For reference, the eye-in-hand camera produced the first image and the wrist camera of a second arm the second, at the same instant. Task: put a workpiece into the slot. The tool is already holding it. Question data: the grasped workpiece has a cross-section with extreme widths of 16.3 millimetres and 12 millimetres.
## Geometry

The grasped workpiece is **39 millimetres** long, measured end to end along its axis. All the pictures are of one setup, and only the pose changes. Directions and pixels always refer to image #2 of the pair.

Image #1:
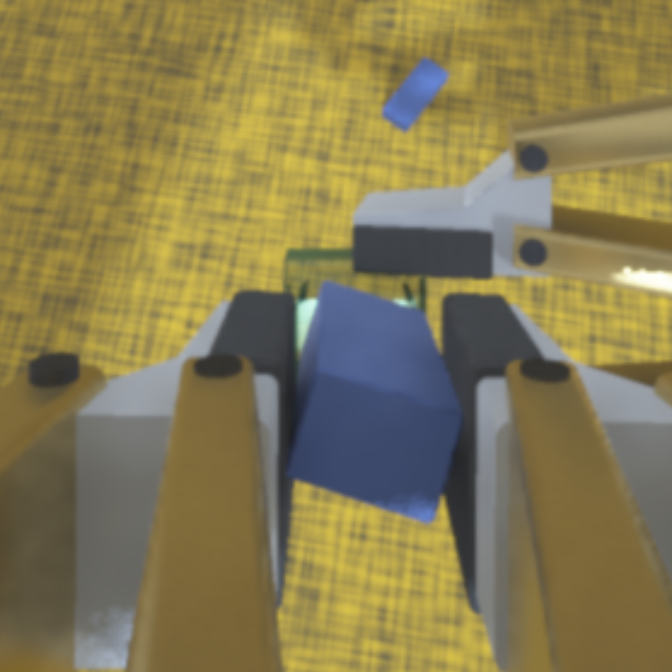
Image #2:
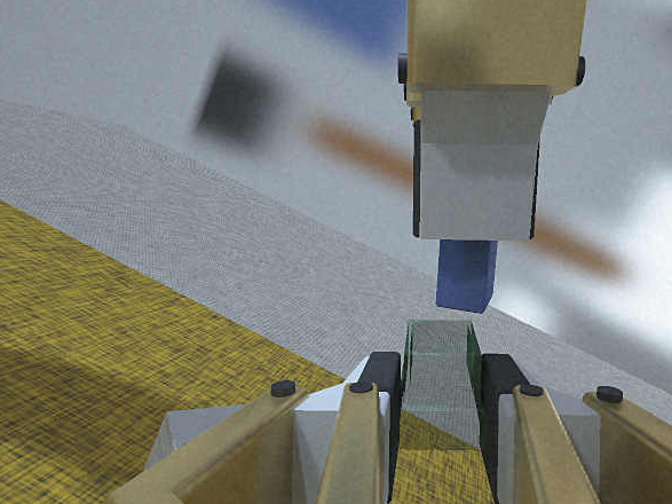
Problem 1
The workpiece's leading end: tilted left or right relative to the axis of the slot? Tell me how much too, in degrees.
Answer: Left, 3°
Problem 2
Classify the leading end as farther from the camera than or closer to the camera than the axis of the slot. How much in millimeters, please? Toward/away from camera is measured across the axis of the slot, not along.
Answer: Closer, 0.3 mm
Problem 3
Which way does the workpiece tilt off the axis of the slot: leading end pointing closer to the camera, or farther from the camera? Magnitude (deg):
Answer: 0°
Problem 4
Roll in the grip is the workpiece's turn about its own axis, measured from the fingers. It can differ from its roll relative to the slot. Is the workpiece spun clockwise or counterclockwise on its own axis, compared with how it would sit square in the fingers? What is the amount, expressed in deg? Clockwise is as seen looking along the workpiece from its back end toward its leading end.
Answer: Clockwise, 17°
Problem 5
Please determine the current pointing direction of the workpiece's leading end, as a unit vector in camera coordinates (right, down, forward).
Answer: [-0.06, 0.98, 0.16]

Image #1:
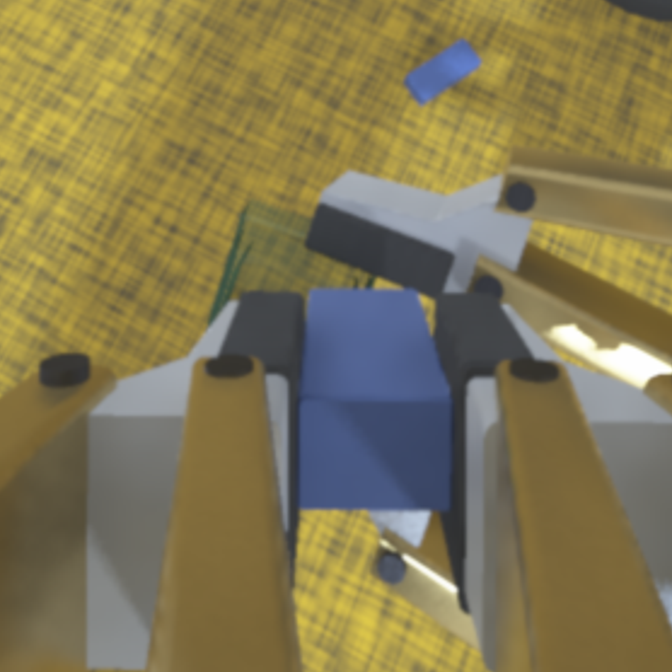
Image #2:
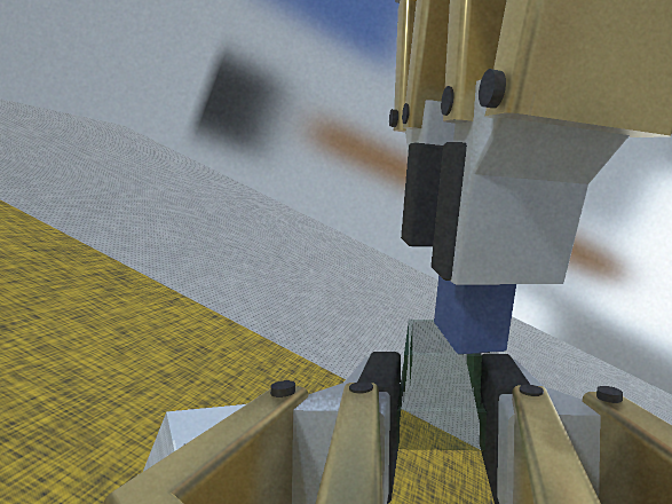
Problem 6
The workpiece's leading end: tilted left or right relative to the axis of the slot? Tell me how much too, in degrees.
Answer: Left, 5°
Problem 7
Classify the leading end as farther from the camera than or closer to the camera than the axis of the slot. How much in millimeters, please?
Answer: Closer, 11.2 mm
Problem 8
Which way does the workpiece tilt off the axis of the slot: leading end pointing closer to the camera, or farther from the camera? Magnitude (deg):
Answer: Farther, 2°
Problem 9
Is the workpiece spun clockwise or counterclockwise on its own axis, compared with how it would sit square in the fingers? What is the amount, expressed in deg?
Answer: 0°
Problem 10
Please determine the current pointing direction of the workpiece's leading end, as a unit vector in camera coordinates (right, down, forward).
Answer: [-0.10, 0.97, 0.20]

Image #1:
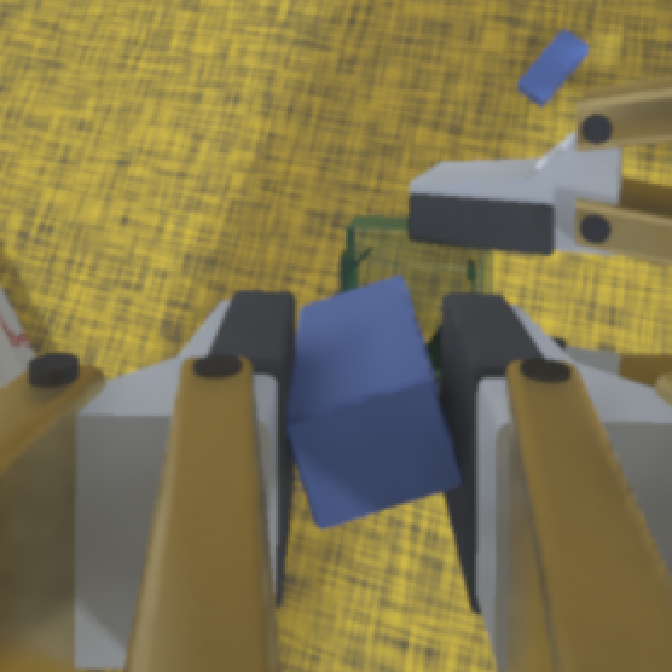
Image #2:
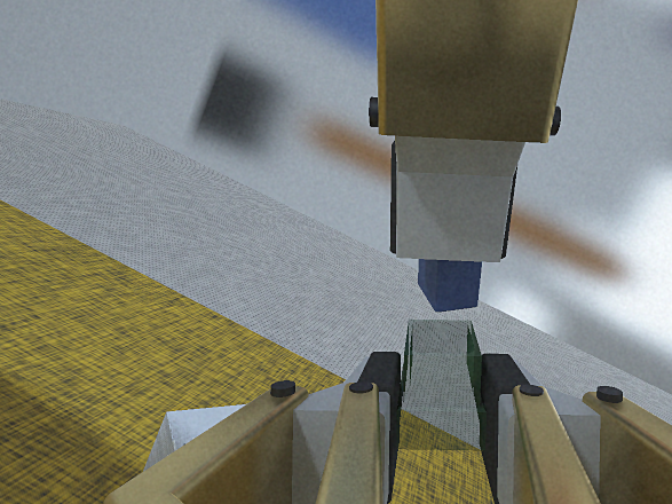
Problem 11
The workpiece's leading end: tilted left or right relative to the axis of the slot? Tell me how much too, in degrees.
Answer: Left, 2°
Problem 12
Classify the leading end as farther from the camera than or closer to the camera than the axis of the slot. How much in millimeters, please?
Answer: Farther, 5.8 mm
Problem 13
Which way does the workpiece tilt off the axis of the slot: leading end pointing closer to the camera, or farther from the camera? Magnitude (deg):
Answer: Farther, 11°
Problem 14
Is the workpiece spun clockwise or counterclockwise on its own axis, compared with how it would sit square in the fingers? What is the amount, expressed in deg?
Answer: Counterclockwise, 18°
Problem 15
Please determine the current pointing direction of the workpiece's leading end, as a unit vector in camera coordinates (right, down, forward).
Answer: [-0.05, 0.93, 0.36]

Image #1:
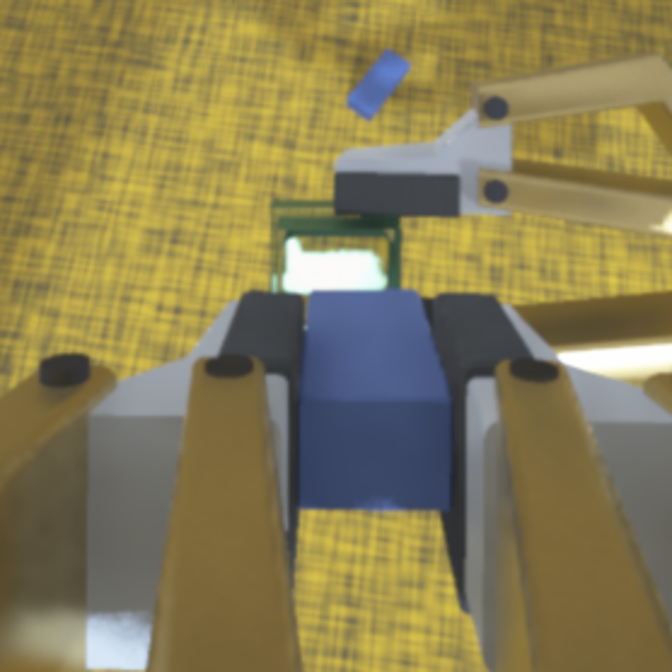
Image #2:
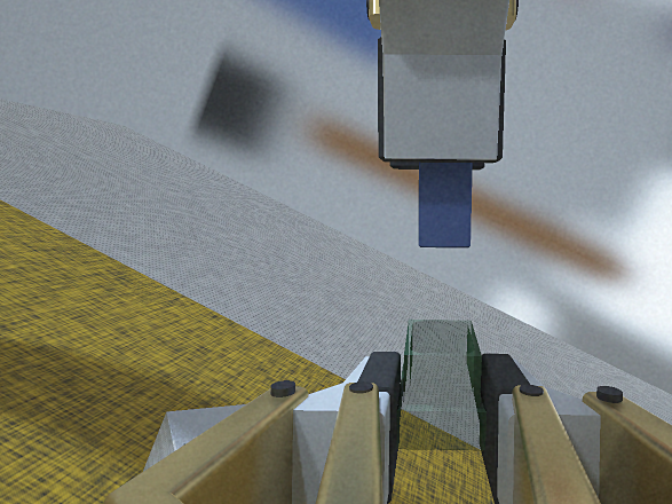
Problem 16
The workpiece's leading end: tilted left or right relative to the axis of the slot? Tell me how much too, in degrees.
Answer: Right, 1°
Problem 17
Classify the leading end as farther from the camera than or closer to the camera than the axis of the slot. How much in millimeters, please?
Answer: Closer, 2.3 mm
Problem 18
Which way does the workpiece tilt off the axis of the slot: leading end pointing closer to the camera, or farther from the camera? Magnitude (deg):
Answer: Closer, 3°
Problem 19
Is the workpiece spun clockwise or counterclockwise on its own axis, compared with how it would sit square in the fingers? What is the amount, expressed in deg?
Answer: 0°
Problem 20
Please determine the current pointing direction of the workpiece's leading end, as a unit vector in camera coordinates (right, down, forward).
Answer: [-0.01, 0.99, 0.11]
